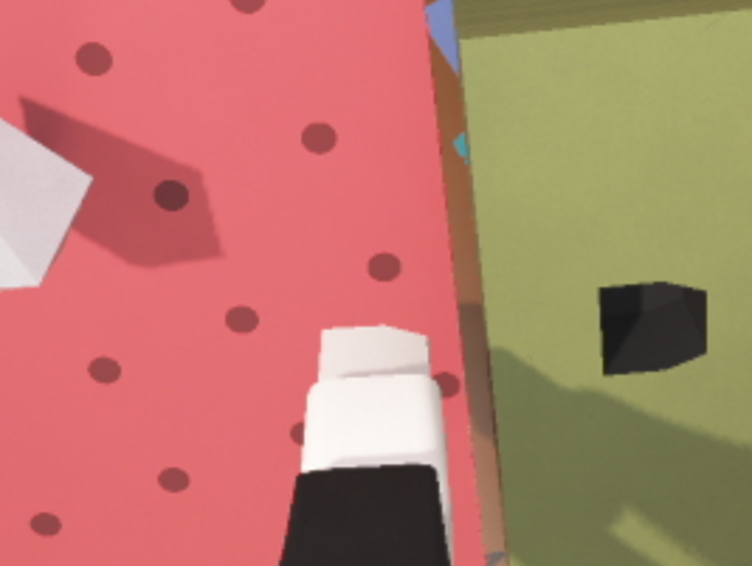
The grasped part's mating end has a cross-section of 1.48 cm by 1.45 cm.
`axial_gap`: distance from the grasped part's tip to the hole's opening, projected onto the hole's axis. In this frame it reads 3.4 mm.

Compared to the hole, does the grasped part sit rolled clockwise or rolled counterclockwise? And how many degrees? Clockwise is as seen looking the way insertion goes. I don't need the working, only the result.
2° clockwise
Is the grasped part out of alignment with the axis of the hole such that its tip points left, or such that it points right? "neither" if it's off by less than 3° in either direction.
neither
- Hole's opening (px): (653, 327)
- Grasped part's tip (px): (377, 368)
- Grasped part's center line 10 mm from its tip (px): (377, 419)
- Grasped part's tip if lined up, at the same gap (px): (659, 343)
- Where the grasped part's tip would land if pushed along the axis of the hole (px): (377, 351)
